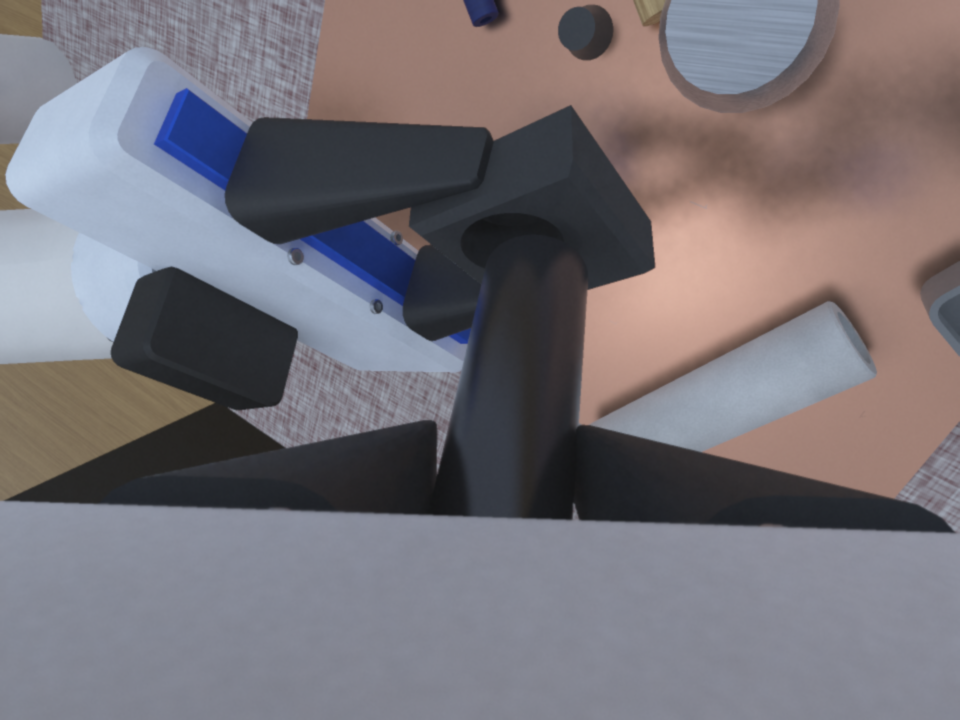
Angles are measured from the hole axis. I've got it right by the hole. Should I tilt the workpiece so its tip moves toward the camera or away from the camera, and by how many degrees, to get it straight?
Tip toward the camera, 17°
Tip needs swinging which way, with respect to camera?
Toward the camera.
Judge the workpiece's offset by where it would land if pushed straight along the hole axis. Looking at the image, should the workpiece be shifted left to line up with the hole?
Yes
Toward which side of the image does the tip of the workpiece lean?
Right
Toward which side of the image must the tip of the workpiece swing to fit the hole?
Left
